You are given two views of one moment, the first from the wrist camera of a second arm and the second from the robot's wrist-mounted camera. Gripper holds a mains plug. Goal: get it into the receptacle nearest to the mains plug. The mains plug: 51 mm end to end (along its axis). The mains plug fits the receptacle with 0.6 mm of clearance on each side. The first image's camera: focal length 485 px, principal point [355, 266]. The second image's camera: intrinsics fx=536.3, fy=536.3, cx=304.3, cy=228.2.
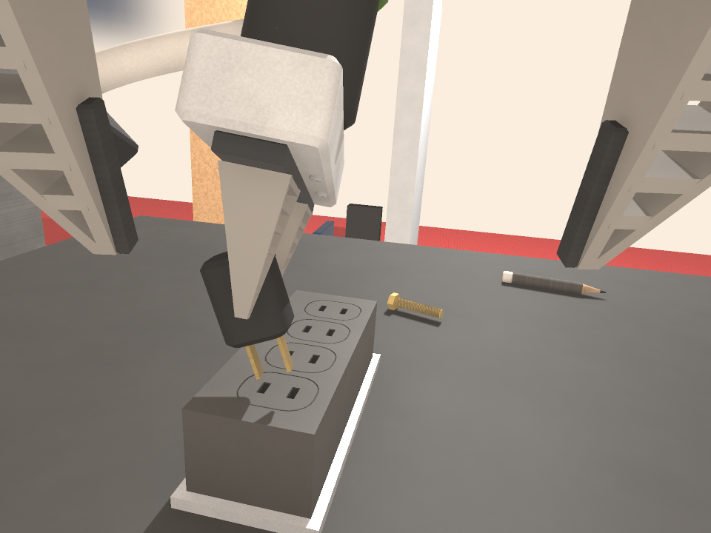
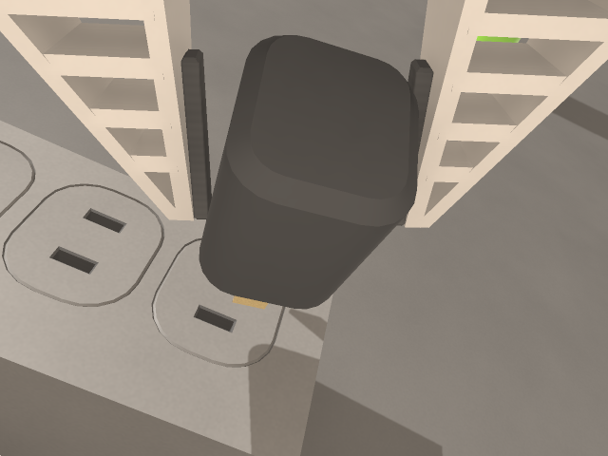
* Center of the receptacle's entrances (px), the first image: [278, 390]
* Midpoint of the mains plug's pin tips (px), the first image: [275, 372]
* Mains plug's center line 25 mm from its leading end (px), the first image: [256, 315]
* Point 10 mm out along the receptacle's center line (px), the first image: [278, 368]
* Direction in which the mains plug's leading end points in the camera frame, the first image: [0.26, 0.94, 0.21]
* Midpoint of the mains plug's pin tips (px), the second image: [254, 272]
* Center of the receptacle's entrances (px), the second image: [225, 296]
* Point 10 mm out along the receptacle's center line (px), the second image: [239, 265]
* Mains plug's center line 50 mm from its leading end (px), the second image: [334, 115]
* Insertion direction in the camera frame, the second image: [-0.37, 0.68, 0.63]
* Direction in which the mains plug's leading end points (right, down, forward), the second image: [-0.27, 0.44, 0.86]
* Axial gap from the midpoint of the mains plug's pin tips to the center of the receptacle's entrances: 10 mm
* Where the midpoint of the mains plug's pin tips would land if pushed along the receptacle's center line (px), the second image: [239, 302]
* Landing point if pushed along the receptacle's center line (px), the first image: [275, 394]
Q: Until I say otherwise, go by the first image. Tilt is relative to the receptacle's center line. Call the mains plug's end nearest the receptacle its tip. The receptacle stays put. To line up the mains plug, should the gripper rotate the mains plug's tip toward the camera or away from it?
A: Rotate the tip 8° away from the camera.
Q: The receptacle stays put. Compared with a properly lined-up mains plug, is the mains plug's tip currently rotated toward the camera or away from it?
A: The tip is rotated 8° toward the camera.
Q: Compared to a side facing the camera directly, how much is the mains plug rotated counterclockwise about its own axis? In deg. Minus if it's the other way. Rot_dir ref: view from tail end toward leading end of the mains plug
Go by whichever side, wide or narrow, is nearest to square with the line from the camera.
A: -18
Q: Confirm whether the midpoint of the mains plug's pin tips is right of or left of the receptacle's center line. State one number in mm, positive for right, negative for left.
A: -1
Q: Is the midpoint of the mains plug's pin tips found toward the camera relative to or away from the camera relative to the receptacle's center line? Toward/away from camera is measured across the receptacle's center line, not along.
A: Toward
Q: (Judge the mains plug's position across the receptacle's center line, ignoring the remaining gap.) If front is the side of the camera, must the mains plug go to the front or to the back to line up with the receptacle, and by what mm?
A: To the back, 3 mm.
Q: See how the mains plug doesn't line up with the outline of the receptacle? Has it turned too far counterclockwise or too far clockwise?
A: counterclockwise
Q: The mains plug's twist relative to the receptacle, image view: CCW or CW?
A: CCW
